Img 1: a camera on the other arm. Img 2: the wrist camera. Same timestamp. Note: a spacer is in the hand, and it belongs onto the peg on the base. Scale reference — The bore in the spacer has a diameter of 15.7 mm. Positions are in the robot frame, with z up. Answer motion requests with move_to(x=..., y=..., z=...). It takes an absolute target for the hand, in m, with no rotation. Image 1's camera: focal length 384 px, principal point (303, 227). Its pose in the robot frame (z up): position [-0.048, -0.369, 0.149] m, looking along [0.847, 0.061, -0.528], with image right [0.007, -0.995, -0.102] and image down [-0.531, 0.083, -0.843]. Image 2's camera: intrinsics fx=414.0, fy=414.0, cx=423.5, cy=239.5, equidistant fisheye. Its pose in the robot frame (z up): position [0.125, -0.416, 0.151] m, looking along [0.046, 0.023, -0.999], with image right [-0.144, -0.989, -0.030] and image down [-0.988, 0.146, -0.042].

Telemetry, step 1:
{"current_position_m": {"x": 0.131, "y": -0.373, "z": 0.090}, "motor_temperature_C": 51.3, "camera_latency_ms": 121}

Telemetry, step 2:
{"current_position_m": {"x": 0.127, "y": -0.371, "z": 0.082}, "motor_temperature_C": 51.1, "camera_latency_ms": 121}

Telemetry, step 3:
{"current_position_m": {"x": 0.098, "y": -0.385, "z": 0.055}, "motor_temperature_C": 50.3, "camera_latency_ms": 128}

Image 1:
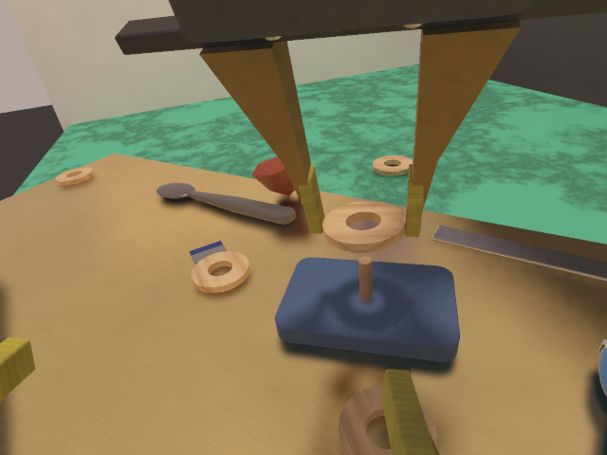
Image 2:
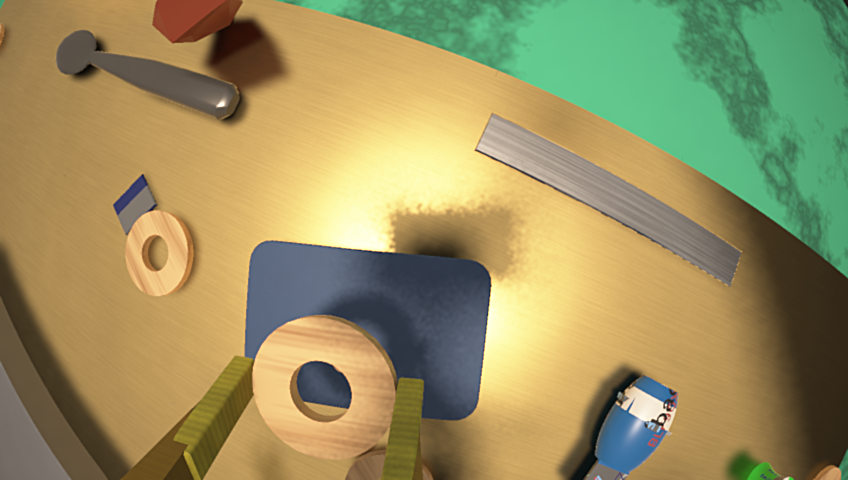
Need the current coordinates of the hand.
{"x": 0.098, "y": -0.385, "z": 0.055}
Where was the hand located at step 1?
{"x": 0.131, "y": -0.373, "z": 0.090}
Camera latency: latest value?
128 ms
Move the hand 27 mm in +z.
move_to(x=0.098, y=-0.385, z=0.082)
